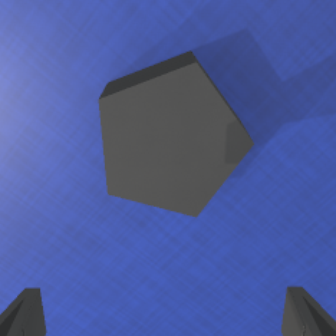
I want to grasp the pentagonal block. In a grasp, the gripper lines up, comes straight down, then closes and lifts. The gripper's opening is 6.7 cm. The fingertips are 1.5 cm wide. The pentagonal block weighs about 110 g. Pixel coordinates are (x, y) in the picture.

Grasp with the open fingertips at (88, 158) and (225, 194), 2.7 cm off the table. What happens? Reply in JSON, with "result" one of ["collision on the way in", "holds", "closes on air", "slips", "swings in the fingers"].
{"result": "holds"}
